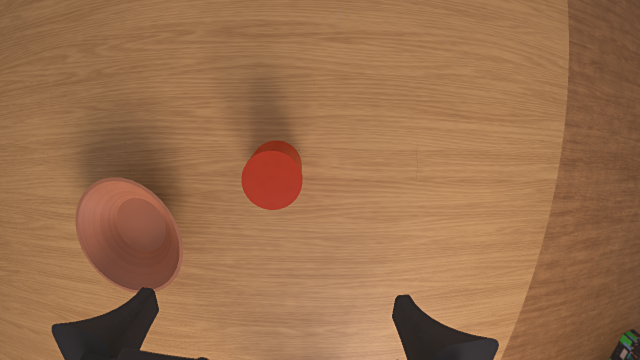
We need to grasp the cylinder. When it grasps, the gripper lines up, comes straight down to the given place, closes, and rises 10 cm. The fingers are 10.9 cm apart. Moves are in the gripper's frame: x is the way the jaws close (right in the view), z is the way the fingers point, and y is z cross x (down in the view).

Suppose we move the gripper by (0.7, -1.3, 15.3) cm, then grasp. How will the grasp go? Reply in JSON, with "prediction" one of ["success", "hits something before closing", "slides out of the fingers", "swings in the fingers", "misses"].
{"prediction": "success"}

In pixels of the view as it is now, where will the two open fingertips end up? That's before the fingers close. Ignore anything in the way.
(229, 184) and (355, 186)
